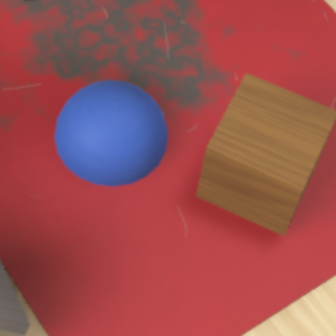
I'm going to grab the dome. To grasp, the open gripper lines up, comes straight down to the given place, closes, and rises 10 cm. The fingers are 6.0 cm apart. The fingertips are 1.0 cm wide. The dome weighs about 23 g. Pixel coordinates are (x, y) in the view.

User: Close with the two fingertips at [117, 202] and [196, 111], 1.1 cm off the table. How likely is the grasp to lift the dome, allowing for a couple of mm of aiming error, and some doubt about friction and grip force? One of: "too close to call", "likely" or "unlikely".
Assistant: unlikely
